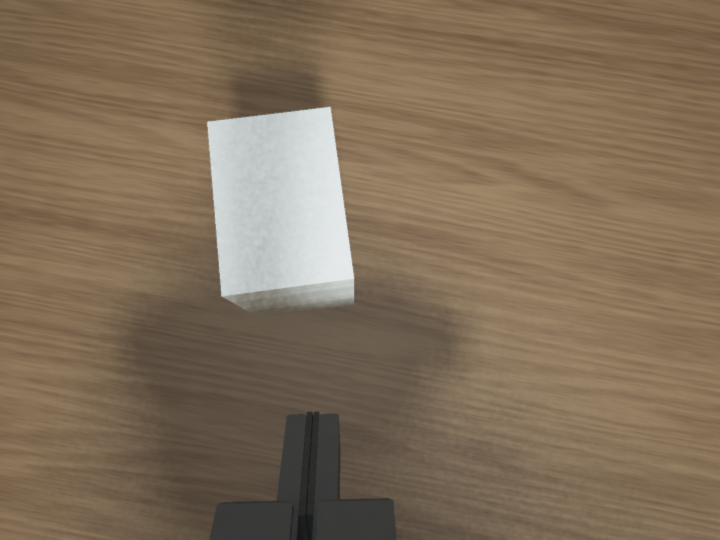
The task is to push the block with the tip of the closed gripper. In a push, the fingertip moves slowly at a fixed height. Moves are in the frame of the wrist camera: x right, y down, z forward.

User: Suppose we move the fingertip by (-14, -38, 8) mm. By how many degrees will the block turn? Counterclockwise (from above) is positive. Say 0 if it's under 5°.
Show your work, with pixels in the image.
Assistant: The push goes from (314, 428) to (262, 272).
In the image, it goes mostly up.
The center of mass is at (290, 225). Projected to the push's height, it's at (281, 205).
The push's line passes left of the center of mass.
Pushing up, left of the center of mass, turns it clockwise.
Answer: -9
